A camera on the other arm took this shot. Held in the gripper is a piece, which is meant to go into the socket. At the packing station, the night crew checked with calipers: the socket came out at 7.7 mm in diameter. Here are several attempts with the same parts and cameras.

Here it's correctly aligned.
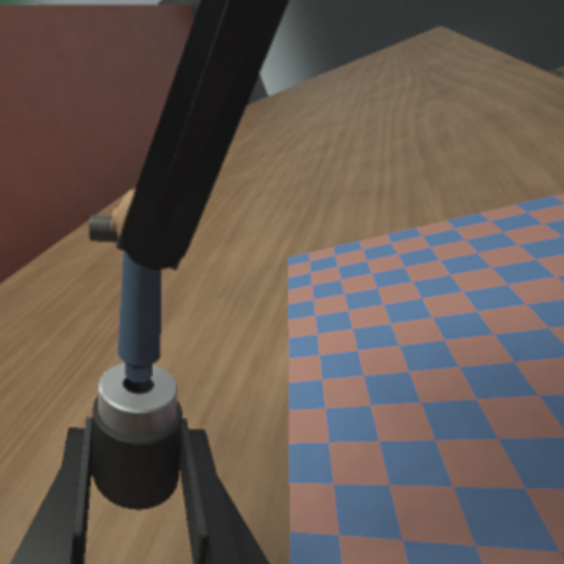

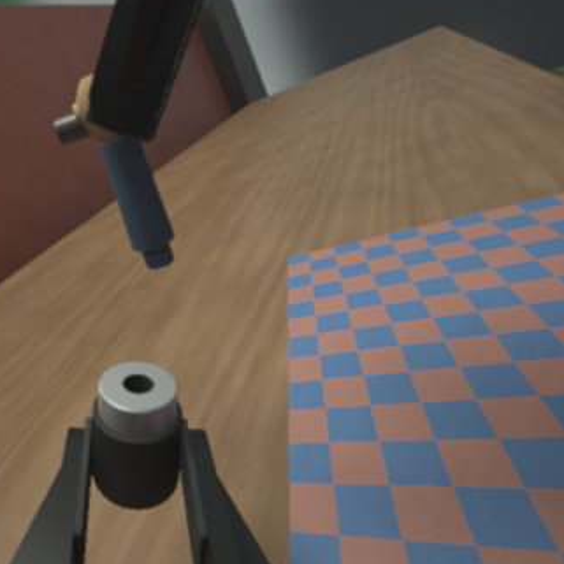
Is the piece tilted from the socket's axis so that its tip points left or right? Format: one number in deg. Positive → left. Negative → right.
-20

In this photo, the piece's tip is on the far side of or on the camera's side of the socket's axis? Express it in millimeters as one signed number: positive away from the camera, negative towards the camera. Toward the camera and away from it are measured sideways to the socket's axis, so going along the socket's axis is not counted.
+2.8

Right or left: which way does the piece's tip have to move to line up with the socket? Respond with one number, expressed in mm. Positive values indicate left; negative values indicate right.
+4.2
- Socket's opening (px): (138, 383)
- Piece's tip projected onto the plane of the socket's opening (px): (155, 377)

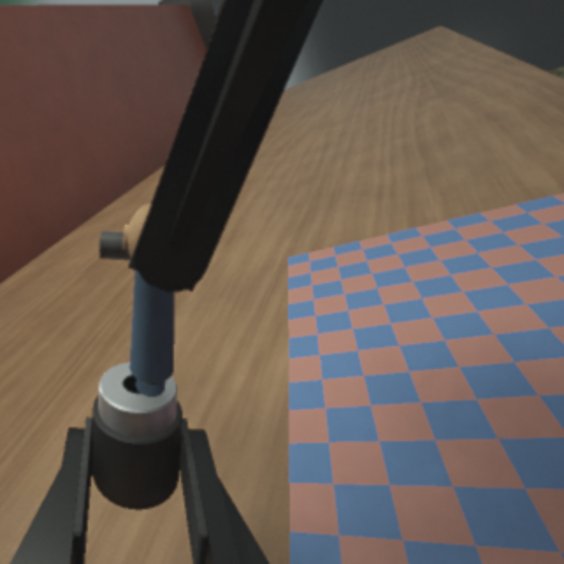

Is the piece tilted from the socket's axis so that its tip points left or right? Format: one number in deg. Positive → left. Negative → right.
0

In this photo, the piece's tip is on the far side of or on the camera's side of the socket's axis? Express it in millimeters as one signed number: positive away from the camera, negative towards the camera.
-1.5

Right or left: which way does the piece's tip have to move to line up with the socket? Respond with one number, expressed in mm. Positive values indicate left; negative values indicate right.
+3.0
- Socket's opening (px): (138, 383)
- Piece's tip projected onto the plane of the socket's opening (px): (150, 388)

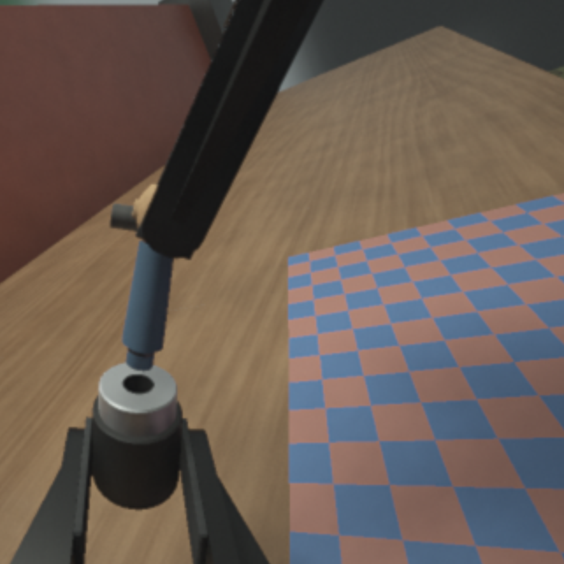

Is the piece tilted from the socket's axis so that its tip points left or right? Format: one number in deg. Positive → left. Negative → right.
+6

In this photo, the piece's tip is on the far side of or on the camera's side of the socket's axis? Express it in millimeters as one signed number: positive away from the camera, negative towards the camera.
+2.6

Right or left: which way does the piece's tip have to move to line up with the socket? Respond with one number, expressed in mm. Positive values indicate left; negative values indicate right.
+0.1
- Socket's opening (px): (138, 383)
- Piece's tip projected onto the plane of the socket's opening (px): (138, 376)

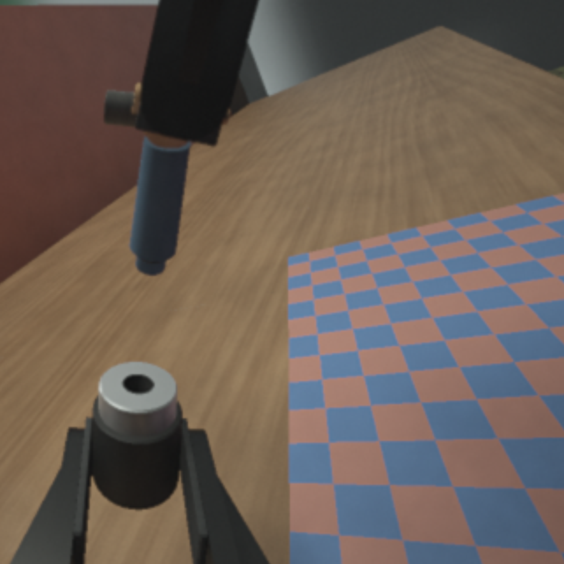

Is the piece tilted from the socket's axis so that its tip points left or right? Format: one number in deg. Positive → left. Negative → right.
+4

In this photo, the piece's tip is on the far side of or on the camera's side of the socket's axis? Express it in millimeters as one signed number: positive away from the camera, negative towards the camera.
-0.2

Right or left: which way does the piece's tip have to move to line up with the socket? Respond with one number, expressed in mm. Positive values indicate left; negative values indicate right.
+1.9
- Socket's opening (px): (138, 383)
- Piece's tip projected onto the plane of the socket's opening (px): (146, 384)

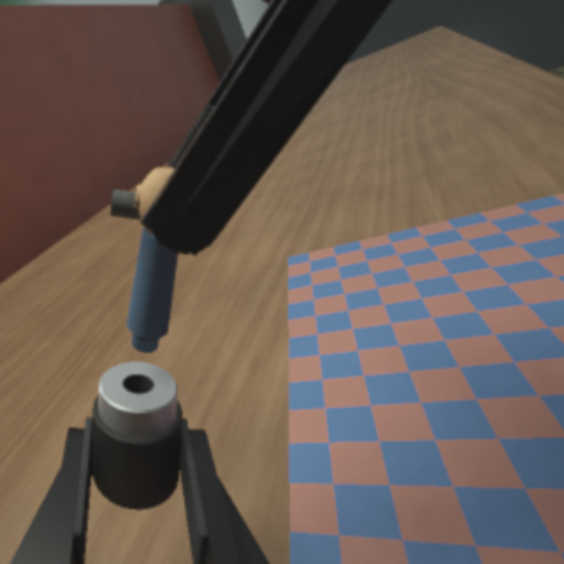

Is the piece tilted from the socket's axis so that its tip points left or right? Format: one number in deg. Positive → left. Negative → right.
+5

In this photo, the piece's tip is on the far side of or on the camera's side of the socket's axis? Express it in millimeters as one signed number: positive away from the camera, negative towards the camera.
+4.4

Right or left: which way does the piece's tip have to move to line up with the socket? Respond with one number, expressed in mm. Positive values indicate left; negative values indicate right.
+1.3
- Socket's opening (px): (138, 383)
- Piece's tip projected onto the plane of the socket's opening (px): (143, 373)

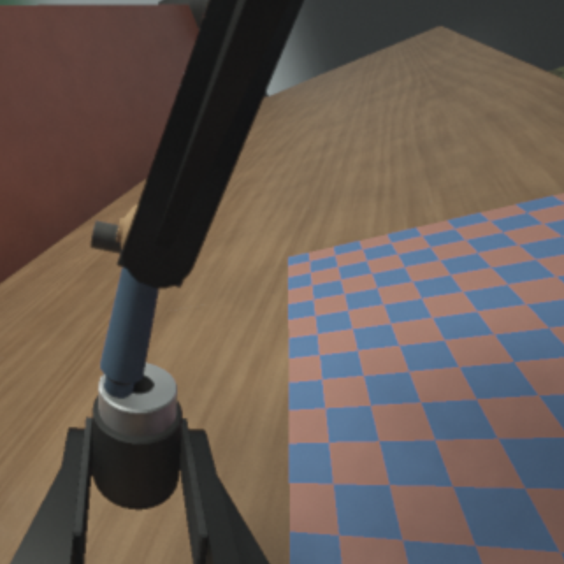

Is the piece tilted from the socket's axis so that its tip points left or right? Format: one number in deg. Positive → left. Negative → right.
+9

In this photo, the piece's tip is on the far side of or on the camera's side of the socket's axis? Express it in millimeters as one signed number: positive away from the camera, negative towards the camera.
-3.7

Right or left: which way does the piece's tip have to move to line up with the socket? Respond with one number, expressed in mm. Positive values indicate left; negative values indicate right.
-4.7
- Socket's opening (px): (138, 383)
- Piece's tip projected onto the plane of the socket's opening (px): (117, 393)

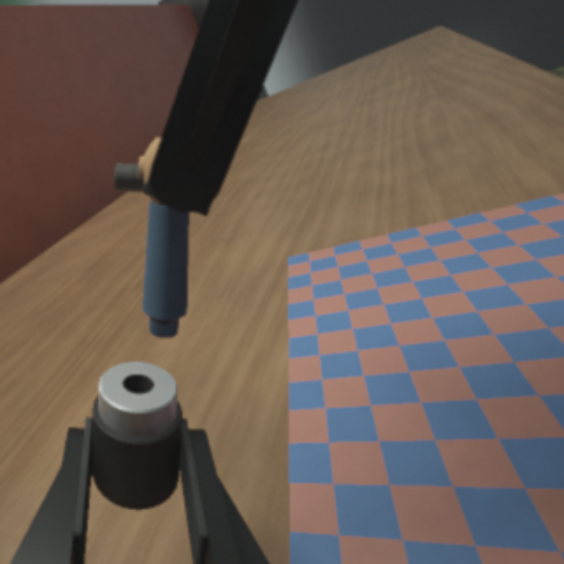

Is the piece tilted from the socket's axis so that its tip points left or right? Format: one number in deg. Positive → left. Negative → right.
0

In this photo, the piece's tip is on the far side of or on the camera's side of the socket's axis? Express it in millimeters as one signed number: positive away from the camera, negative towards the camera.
-0.3

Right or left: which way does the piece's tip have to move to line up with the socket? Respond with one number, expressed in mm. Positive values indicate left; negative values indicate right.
+5.4
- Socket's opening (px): (138, 383)
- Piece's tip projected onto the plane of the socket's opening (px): (161, 386)
